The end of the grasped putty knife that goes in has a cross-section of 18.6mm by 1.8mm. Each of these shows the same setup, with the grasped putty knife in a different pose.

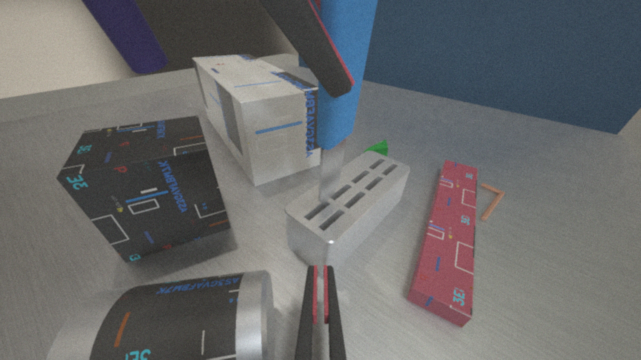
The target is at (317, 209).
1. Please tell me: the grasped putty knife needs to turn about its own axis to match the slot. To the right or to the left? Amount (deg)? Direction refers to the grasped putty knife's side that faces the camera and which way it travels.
right, 1 degree

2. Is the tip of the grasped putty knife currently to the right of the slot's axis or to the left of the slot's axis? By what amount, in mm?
right, 7 mm

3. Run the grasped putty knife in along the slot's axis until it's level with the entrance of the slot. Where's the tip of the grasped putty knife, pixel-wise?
(327, 201)

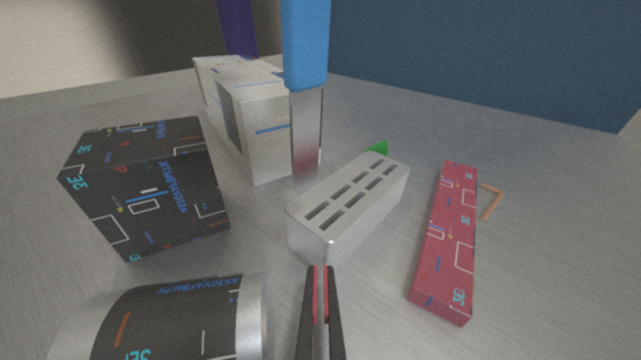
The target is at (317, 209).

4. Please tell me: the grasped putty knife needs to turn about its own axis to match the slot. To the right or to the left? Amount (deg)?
0 degrees

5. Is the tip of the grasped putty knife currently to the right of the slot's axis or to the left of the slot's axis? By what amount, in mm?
left, 8 mm

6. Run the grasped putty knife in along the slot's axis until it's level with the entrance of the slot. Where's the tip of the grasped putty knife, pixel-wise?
(305, 219)

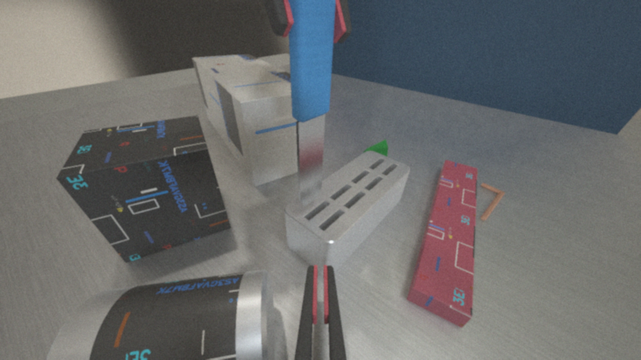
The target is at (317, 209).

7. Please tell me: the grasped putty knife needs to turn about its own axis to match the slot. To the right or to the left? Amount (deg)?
right, 2 degrees

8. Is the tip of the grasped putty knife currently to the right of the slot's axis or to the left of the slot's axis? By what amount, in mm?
left, 5 mm

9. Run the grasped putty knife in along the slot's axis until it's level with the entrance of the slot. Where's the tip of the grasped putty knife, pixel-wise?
(310, 211)

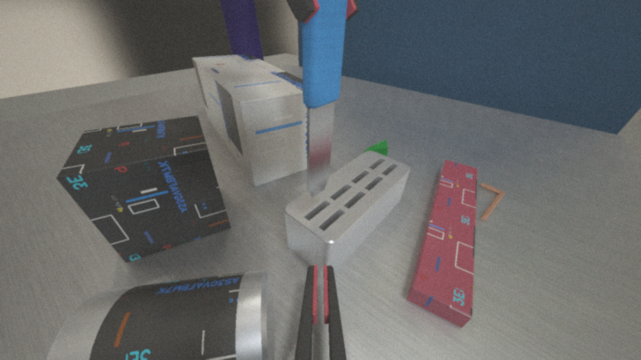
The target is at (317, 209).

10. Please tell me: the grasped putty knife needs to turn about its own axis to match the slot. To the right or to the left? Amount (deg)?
0 degrees

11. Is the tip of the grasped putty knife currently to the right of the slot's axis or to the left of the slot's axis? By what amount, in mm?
0 mm

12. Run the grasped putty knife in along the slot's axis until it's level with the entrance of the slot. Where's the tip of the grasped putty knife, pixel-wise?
(317, 209)

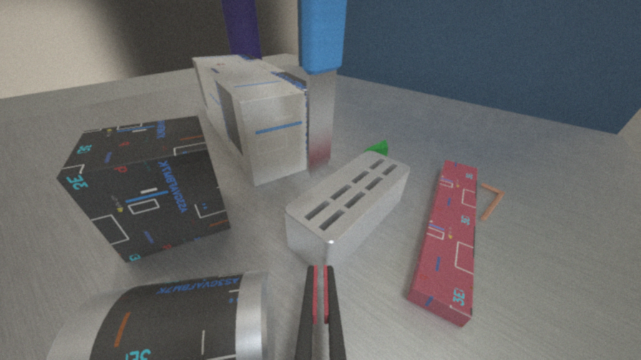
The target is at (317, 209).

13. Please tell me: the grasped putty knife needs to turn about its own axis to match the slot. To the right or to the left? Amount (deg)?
0 degrees

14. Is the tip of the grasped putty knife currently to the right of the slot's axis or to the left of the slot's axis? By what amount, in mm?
0 mm

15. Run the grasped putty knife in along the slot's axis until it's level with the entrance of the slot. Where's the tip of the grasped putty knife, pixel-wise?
(317, 209)

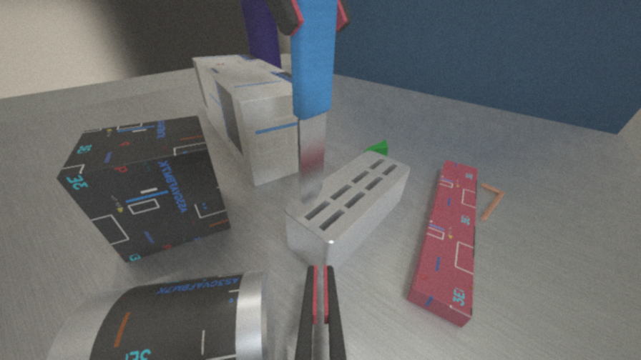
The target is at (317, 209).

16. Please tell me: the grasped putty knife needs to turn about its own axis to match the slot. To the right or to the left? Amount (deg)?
right, 1 degree

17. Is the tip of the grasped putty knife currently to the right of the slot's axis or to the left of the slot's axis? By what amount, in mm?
left, 4 mm

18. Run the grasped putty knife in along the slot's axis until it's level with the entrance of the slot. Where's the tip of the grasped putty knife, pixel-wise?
(311, 214)

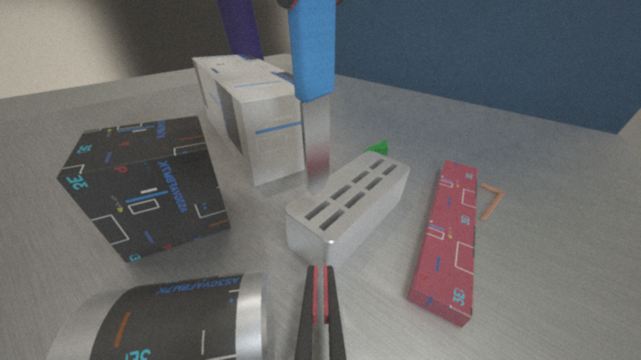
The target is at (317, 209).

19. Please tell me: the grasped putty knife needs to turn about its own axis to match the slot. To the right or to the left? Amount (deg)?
0 degrees

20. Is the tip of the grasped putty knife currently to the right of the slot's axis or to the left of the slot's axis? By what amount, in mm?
0 mm

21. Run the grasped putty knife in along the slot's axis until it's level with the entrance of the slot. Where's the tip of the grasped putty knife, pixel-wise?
(317, 213)

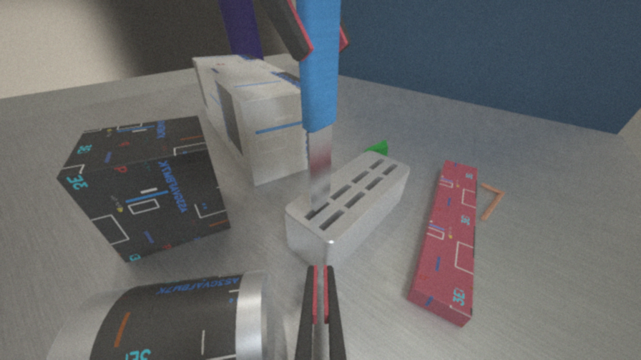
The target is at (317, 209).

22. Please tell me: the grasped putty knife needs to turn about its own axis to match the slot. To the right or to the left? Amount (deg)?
0 degrees

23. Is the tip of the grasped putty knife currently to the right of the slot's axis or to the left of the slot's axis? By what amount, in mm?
right, 2 mm

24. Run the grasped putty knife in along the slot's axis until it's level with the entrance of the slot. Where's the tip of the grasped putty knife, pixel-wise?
(320, 208)
